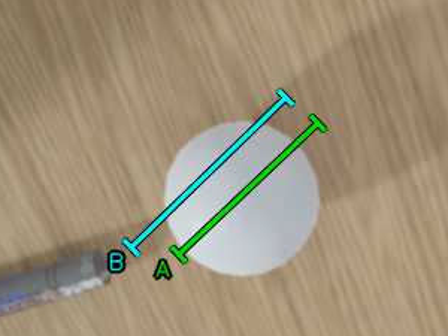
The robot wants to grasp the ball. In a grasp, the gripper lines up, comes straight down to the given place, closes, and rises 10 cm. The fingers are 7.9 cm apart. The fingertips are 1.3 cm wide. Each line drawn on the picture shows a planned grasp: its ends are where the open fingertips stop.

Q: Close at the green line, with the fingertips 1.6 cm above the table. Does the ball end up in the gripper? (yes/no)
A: yes
